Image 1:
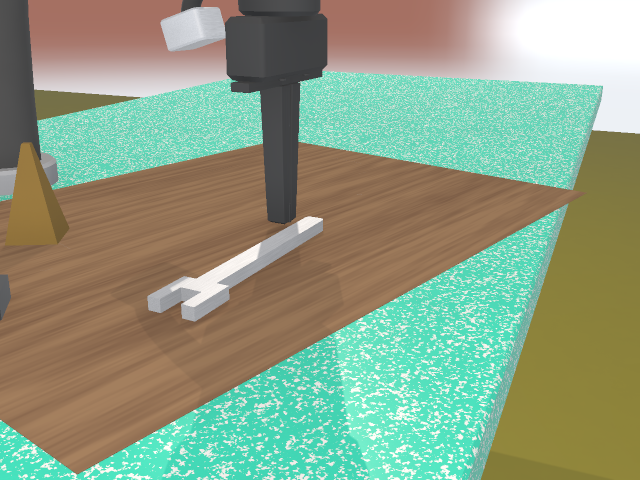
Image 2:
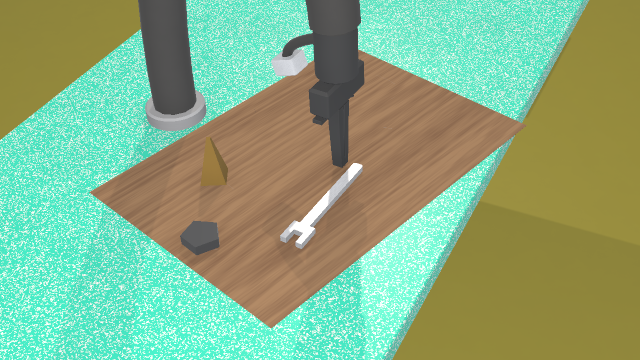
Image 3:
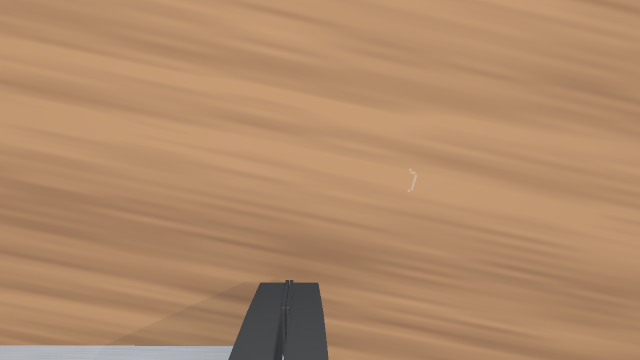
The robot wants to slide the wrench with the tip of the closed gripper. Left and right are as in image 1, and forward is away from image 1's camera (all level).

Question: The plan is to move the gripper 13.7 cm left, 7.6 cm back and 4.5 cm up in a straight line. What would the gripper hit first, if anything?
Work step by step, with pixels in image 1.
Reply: Path of the gripper's tip: [281, 220] to [56, 187]
Height above the table: 0.4 cm to 4.9 cm
Nothing is in the way.
Answer: Nothing
